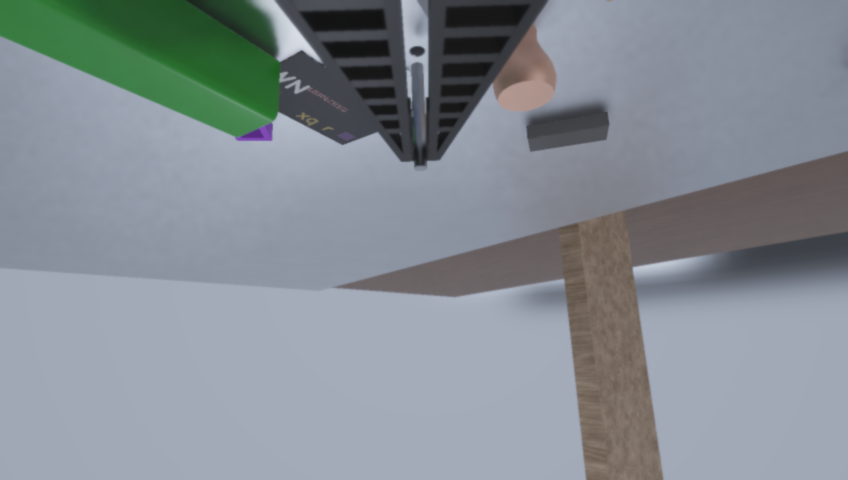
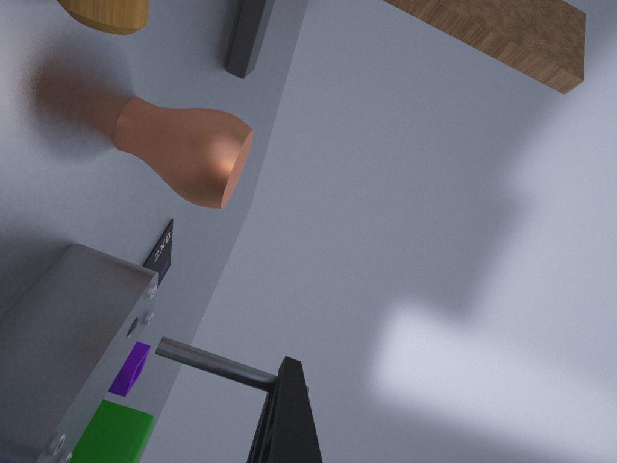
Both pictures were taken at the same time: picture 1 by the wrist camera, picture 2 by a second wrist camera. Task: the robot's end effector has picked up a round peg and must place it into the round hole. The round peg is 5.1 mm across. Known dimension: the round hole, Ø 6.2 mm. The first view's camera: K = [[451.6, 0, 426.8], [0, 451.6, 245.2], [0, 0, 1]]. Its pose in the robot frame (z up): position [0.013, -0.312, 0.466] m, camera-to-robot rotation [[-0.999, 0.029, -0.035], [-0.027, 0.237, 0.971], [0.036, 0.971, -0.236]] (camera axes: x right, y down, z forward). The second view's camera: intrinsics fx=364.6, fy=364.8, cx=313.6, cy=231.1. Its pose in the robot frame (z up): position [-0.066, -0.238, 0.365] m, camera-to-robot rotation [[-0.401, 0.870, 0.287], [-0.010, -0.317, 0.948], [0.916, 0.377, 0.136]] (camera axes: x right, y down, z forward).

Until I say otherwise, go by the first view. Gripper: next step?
Shift the round peg 2.9 mm away from the viewer. Then guide it straight in.
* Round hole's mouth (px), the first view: (417, 51)
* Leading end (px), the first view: (417, 66)
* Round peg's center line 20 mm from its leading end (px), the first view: (418, 110)
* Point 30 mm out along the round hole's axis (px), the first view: (419, 116)
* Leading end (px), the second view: (159, 345)
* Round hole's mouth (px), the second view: (132, 327)
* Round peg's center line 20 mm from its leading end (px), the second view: (226, 368)
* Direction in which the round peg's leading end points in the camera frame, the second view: [-0.92, -0.38, -0.14]
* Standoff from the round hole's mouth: 9.0 mm
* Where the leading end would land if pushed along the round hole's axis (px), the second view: (127, 334)
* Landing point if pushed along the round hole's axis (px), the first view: (416, 46)

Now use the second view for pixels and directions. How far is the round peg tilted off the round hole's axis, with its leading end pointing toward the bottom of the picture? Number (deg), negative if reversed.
0

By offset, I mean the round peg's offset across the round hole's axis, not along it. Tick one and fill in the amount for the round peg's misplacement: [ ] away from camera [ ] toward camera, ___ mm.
Toward camera, 2.0 mm

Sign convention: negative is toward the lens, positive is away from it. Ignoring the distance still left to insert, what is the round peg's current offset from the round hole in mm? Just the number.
-2.0
